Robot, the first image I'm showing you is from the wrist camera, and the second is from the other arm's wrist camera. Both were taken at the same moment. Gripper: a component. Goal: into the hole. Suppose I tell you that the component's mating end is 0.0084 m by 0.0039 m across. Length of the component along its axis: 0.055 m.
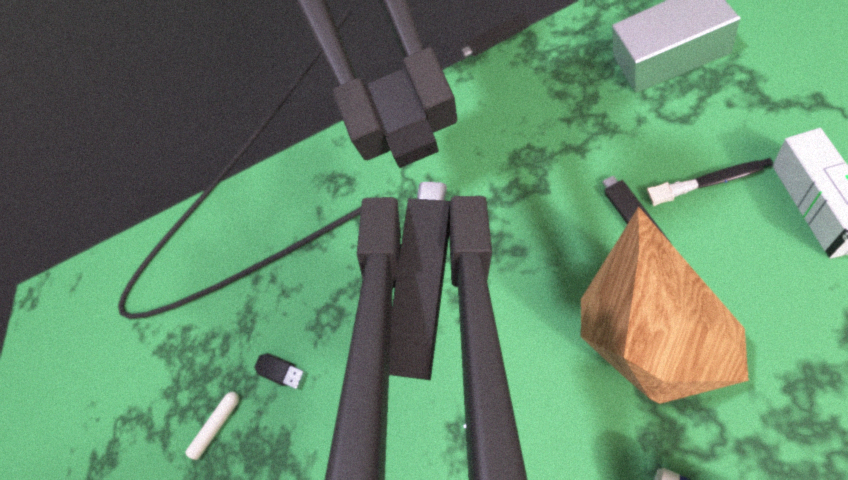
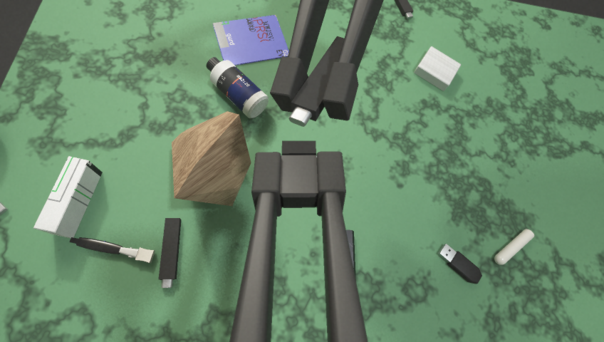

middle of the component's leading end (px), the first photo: (433, 185)
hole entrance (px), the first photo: (417, 155)
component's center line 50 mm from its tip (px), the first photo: (409, 357)
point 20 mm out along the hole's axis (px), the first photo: (441, 212)
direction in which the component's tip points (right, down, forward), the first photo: [0.13, -0.94, 0.32]
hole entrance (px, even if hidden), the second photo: (299, 147)
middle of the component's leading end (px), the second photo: (296, 122)
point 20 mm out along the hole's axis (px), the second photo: (299, 115)
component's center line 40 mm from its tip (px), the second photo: (334, 63)
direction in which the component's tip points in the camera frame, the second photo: [-0.46, 0.78, -0.43]
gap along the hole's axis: 12.1 mm
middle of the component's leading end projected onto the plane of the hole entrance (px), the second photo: (296, 142)
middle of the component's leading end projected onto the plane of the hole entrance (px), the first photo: (418, 149)
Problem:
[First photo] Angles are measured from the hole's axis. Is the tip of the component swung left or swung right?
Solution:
It's swung right.
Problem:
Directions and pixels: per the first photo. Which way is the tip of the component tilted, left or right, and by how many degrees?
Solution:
Right, 27.3 degrees
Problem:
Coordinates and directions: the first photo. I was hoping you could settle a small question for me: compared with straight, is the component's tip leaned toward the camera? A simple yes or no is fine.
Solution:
No
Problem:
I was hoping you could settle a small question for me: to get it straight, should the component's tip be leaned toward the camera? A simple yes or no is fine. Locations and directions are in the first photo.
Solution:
Yes
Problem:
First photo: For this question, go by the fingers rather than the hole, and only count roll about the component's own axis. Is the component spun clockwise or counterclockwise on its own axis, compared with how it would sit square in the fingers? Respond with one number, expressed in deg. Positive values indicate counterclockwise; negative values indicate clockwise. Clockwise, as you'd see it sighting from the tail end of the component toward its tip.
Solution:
7.4
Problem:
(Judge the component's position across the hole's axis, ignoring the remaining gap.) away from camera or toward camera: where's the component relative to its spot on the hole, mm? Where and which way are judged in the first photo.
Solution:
toward camera, 3.4 mm
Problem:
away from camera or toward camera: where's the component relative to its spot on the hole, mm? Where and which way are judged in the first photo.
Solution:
toward camera, 3.4 mm
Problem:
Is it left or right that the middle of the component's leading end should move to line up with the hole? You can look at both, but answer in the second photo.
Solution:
right
